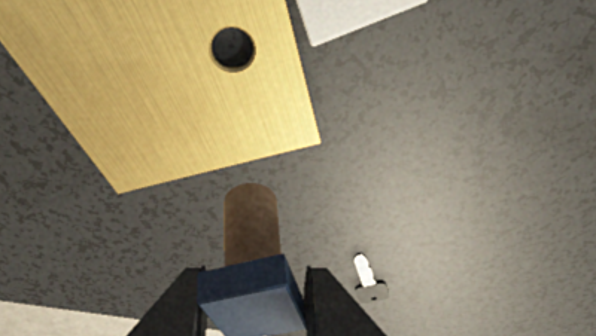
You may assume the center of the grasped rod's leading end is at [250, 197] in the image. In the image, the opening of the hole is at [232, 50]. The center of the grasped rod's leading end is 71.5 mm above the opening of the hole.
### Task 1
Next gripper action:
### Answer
Tilt the grasped rod's rear end 2° left, pivoting on its tip. Shift the grasped rod 7 mm left and 1 mm away from the camera. Then guide it straight in.
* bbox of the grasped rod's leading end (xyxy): [231, 183, 268, 210]
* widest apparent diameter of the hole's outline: 44 px
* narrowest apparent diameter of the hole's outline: 42 px
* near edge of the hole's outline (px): [232, 28]
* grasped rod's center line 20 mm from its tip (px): [252, 256]
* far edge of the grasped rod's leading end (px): [249, 210]
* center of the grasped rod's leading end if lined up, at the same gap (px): [225, 199]
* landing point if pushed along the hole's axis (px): [251, 48]
